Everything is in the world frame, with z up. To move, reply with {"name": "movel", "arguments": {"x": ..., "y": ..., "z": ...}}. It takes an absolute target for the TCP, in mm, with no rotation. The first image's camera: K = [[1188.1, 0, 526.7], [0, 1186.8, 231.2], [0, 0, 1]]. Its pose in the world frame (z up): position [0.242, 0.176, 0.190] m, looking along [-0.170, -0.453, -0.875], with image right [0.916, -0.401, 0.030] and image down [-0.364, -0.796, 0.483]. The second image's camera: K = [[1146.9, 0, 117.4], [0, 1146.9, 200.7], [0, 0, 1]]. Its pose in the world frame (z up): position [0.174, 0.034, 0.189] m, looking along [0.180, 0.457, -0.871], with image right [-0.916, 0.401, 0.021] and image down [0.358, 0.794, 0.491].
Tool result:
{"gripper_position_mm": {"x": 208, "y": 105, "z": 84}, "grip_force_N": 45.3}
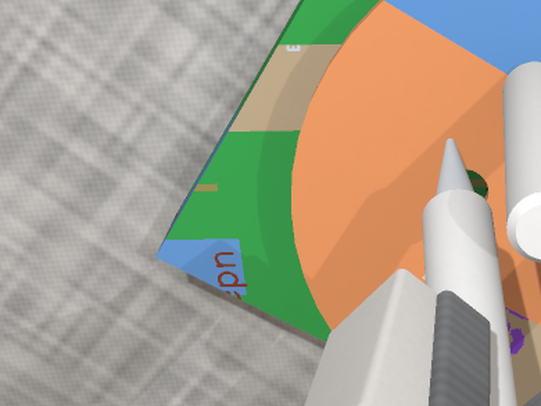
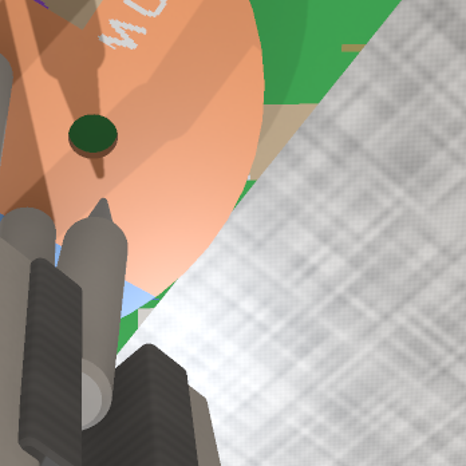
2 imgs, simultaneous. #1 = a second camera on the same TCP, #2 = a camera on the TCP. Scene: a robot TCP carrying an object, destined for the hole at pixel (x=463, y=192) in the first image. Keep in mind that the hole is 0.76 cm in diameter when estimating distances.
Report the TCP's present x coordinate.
208 mm
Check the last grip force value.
45.3 N
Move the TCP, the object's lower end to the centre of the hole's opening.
{"name": "movel", "arguments": {"x": 206, "y": 96, "z": 81}}
